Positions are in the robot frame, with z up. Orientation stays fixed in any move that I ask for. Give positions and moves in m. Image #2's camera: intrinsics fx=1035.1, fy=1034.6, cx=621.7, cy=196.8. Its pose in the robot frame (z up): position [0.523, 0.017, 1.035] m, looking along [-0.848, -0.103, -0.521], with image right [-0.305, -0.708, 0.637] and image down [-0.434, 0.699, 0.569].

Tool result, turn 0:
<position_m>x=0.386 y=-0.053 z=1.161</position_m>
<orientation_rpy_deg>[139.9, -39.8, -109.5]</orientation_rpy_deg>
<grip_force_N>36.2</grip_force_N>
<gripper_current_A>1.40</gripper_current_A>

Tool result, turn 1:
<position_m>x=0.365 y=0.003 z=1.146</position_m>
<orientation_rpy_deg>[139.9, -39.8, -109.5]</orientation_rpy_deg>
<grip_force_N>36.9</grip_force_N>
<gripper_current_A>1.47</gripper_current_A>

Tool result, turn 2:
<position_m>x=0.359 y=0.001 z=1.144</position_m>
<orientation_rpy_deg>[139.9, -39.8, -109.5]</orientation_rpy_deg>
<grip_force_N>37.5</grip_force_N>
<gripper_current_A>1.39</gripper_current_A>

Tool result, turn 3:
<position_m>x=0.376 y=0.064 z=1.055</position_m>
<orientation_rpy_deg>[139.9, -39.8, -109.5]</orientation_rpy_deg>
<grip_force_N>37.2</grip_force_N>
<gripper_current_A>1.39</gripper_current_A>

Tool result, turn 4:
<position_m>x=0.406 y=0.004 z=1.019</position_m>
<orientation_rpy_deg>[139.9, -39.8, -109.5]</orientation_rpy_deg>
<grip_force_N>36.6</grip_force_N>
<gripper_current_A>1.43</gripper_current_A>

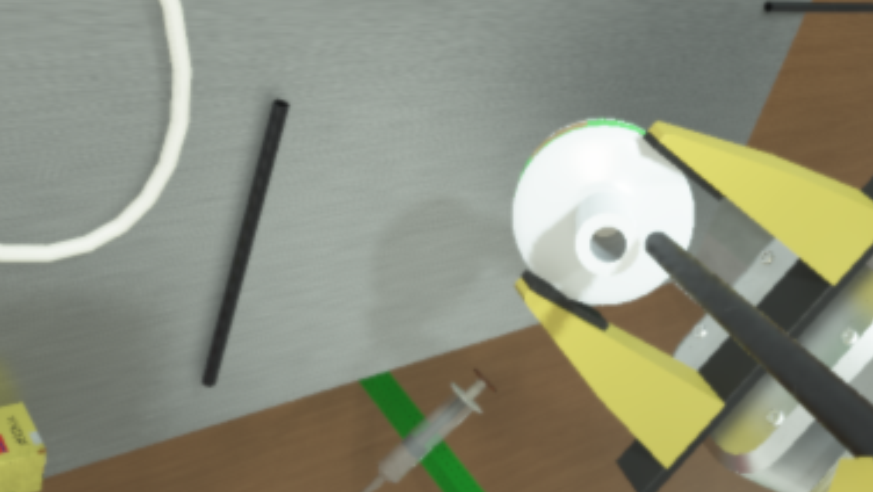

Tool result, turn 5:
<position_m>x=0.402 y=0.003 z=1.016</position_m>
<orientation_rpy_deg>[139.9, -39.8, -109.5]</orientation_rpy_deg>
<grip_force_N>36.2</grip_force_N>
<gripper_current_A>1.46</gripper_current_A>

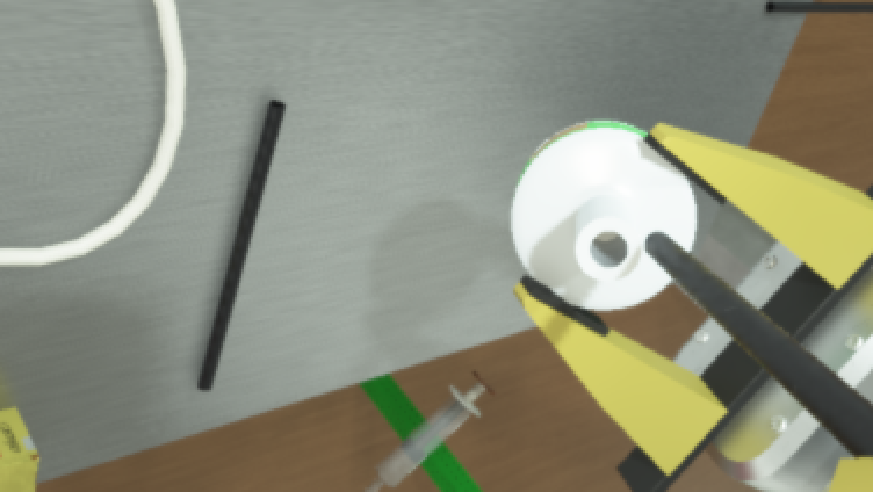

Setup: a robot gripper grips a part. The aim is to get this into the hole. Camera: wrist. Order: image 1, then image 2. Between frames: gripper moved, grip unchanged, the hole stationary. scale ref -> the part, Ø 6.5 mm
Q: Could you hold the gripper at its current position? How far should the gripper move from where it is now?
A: x=0.000 y=0.000 z=0.000
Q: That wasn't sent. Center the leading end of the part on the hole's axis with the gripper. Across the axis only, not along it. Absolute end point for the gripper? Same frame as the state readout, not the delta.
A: x=0.405 y=0.012 z=1.010
